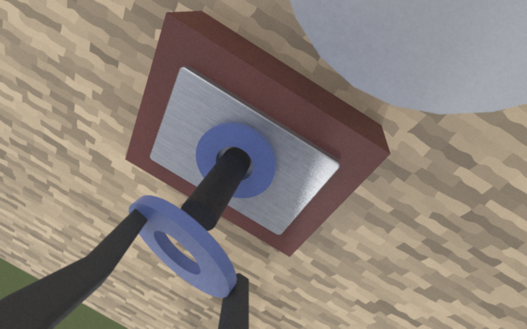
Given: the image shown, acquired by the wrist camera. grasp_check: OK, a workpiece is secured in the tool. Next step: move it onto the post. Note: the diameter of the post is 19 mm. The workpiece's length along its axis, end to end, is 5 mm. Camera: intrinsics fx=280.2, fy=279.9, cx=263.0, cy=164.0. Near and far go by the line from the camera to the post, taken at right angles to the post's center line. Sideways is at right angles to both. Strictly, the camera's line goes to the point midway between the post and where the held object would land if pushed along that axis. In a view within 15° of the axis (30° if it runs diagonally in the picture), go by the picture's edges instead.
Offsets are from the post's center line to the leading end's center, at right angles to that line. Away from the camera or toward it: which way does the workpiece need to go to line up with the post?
away
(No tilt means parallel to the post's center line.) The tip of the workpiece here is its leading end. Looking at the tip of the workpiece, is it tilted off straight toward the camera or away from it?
Toward
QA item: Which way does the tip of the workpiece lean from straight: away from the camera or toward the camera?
The tip leans 19° toward the camera.
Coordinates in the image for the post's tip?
[198, 216]
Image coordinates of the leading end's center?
[185, 243]
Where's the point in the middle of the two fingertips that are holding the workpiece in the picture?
[189, 253]
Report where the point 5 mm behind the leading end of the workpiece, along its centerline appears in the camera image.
[176, 252]
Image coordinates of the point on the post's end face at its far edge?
[191, 227]
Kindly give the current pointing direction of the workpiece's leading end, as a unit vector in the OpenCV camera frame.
[0.53, -0.57, 0.63]
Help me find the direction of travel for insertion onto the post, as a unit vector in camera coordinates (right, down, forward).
[0.24, -0.48, 0.84]
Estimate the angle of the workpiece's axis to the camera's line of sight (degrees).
73
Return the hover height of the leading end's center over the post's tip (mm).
19
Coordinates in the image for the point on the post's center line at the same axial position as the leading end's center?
[178, 245]
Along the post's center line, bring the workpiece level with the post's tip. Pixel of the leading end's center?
[204, 214]
